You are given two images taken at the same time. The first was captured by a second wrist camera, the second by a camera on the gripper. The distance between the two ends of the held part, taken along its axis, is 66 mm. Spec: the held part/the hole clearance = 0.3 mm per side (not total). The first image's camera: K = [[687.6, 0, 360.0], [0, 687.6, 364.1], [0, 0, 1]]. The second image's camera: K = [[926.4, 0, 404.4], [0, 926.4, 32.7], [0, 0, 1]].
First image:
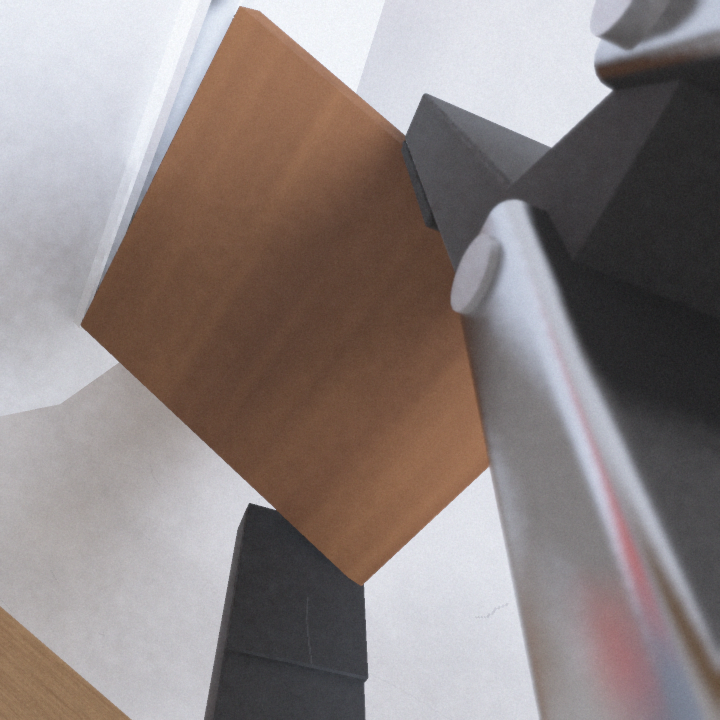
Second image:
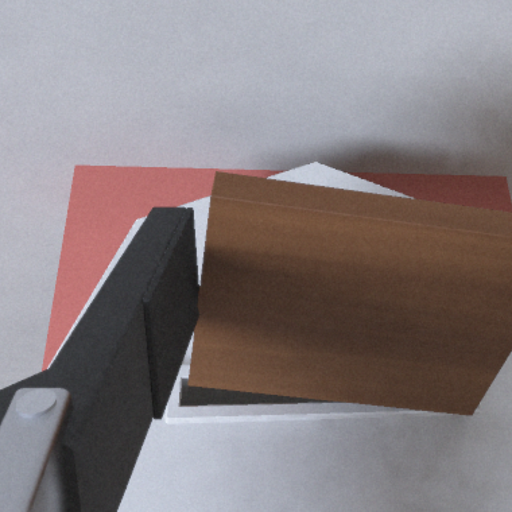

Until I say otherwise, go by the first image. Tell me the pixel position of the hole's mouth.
(160, 176)
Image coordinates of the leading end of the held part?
(158, 185)
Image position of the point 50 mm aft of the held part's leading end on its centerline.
(396, 400)
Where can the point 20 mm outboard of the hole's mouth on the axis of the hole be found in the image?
(250, 260)
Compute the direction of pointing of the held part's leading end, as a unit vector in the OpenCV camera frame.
[-0.74, -0.67, 0.09]
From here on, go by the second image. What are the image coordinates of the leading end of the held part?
(333, 389)
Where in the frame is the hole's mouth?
(328, 387)
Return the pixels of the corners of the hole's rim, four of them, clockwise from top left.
(182, 377), (464, 371), (467, 397), (180, 405)
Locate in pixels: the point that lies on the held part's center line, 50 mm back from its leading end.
(379, 261)
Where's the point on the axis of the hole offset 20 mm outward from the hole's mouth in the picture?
(342, 347)
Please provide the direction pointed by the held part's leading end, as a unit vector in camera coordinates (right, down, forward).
[-0.21, 0.70, 0.68]
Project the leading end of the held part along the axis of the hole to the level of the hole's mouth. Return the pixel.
(333, 391)
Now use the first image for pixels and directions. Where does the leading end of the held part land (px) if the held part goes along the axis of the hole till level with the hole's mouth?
(155, 182)
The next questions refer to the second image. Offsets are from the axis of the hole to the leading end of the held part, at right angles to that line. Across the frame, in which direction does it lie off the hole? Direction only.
right
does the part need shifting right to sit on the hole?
no
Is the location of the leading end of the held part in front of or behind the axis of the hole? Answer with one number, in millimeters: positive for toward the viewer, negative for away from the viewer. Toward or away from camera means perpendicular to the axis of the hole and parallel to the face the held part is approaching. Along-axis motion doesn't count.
0
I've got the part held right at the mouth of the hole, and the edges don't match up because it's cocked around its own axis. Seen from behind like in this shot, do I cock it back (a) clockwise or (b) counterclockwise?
b
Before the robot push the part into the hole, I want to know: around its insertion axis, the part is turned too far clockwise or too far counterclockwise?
Too far clockwise
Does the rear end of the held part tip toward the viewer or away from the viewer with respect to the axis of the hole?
away
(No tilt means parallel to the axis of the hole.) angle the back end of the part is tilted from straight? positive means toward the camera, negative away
-3°
